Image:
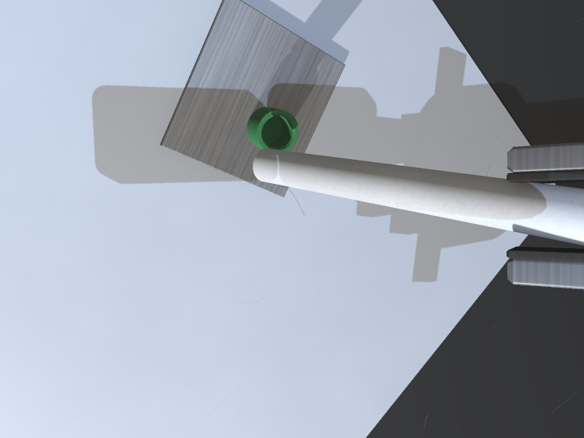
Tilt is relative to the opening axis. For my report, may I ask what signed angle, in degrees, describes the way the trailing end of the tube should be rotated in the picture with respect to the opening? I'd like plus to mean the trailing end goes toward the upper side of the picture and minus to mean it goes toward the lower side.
-11.7°

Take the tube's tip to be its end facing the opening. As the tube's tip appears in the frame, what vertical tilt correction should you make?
Tip tilted up

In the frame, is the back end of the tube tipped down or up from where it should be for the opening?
up

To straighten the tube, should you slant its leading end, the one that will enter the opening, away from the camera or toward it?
away

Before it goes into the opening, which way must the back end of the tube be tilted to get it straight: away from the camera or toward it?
The back end must be tilted 18.7° toward the camera.

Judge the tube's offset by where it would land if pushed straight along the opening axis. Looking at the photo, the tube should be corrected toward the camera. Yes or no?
No

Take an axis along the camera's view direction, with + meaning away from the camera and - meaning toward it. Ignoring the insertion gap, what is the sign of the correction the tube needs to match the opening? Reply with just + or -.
+

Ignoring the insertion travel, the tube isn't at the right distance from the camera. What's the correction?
Move it farther from the camera.

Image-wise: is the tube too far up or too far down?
Too far down

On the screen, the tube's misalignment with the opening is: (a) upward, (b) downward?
(b) downward
